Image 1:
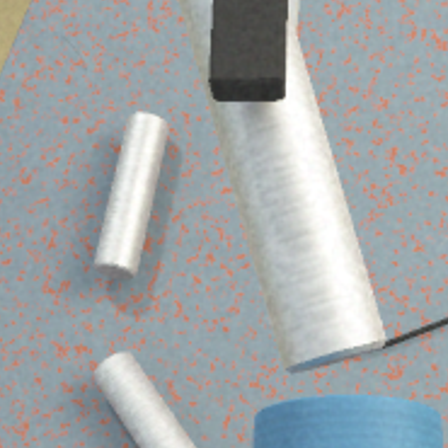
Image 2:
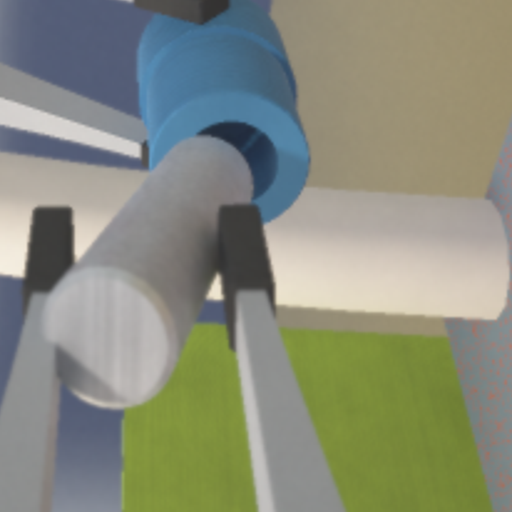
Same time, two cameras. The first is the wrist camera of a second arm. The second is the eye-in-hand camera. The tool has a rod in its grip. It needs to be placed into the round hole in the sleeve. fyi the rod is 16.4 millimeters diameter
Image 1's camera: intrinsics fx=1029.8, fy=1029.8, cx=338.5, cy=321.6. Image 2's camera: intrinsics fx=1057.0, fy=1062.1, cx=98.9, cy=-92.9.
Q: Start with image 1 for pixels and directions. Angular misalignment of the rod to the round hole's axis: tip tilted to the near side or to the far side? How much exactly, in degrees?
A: far side, 15°

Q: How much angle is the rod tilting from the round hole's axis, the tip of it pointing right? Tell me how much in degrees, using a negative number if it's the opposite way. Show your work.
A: Tip at [337, 360]
30 mm back along its center line: [283, 175]
If it were straight, that would be at [337, 184]
The difference has a component of 52.4 px left
At about 6.27 px/mm, that's 52.4 / 6.27 = 8.4 mm
Its rear end leans asin(8.4 / 30) = 16° that way, so its tip points right
Answer: +16

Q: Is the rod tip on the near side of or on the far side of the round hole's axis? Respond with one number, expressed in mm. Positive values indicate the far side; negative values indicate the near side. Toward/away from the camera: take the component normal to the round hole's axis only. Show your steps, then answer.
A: Image 1: tip at [337, 360], round hole at [347, 418]
Image 2: tip at [206, 181], round hole at [229, 164]
Let g be the gap along the axis, d the offset away from image 1's camera, and s the offset to the right in image 1
s ≈ -1.6 mm
In image 1 it looks 8.9 mm out along the axis: 0.97 g - 0.24 d = 8.9
In image 2 it looks -4.5 mm across the axis (right is positive): 0.99 d - 0.14 s = -4.5
Solving: g = 8.0 mm, d = -4.8 mm
Answer: -4.8

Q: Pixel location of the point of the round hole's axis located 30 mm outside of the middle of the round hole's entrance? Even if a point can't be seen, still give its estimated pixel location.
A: [347, 241]

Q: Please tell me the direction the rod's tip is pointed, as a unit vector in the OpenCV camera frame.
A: [0.28, 0.96, -0.08]

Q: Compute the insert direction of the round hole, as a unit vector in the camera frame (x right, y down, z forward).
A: [0.00, 0.94, -0.33]

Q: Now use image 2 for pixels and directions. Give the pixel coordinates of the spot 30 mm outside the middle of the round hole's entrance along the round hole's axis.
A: [248, 269]

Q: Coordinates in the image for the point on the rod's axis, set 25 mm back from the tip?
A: [177, 227]

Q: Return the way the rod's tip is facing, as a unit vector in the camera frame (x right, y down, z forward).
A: [0.28, -0.03, 0.96]

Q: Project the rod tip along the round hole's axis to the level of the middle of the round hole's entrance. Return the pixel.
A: [203, 157]

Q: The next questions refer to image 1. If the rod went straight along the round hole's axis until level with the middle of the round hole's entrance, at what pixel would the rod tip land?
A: [337, 410]

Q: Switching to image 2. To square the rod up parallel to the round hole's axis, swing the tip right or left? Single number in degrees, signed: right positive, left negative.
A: -12

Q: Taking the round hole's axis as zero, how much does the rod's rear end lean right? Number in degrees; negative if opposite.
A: -12
